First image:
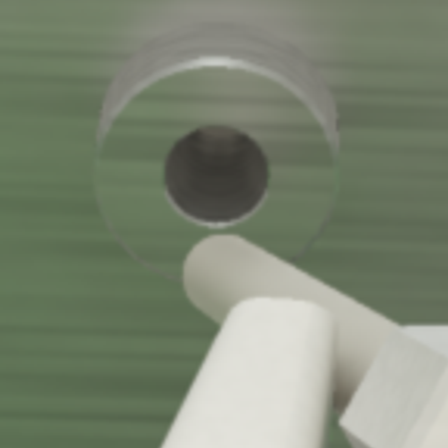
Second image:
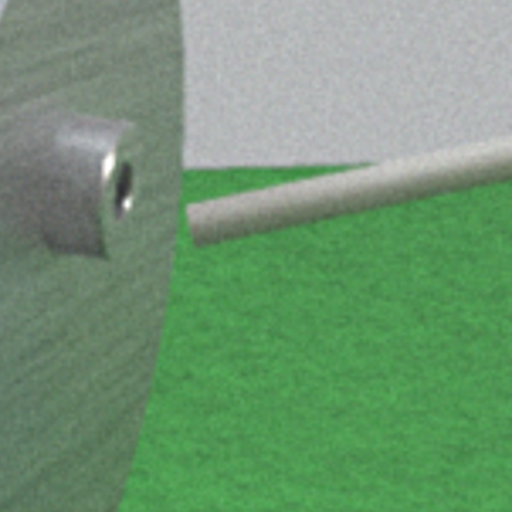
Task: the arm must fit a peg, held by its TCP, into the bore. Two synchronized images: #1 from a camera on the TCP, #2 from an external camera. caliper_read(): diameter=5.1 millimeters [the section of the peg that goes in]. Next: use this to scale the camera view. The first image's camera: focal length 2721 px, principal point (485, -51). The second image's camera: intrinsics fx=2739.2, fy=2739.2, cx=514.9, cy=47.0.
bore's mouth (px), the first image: (216, 176)
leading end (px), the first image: (222, 275)
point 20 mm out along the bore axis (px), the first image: (207, 311)
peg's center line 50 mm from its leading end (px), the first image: (412, 398)
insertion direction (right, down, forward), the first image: [-0.07, -0.32, 0.95]
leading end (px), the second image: (191, 227)
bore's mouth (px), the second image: (123, 191)
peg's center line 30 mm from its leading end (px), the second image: (444, 172)
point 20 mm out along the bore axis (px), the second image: (290, 216)
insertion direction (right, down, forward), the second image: [-0.98, -0.13, 0.13]
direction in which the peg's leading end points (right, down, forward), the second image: [-0.98, 0.21, -0.02]
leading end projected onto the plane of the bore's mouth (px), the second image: (122, 216)
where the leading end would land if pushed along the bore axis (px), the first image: (226, 220)
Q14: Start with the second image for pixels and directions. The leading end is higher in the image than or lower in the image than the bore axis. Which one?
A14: lower
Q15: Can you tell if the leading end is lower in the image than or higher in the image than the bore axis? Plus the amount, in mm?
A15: lower, 3 mm
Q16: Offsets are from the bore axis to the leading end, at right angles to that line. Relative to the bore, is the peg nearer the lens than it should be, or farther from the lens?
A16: Farther
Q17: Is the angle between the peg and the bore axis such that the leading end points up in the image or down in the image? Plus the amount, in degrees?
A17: down, 20°
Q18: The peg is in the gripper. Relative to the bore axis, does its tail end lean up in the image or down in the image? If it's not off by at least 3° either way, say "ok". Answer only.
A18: up
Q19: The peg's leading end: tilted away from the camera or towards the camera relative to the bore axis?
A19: towards
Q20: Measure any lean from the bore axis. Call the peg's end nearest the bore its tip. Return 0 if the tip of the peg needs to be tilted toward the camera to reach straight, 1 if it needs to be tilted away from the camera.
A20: 1
